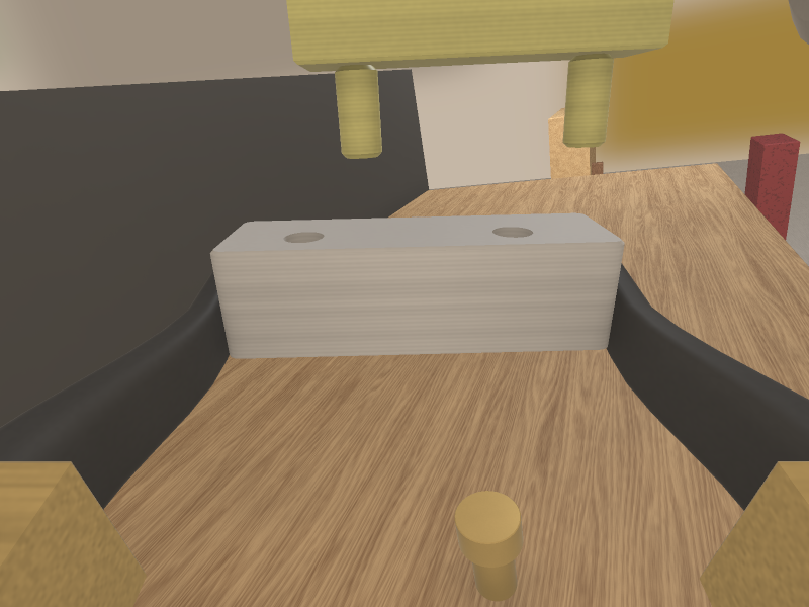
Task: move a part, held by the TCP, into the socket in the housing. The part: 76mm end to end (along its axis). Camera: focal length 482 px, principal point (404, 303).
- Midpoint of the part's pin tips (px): (473, 151)
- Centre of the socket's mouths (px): (408, 234)
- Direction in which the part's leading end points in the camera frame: [0.04, 0.93, 0.36]
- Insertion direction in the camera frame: [0.02, 0.92, 0.40]
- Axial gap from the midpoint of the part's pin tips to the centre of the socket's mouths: 11 mm
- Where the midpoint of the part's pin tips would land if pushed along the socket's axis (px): (470, 232)
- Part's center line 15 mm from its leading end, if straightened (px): (477, 24)
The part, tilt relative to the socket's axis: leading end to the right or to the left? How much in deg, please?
Right, 1 degree
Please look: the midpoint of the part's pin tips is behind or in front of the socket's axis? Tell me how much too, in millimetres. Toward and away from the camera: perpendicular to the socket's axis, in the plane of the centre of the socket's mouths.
Behind, 1 mm
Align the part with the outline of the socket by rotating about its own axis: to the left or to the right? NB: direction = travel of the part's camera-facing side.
Left
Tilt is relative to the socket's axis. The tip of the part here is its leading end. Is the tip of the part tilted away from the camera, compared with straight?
No
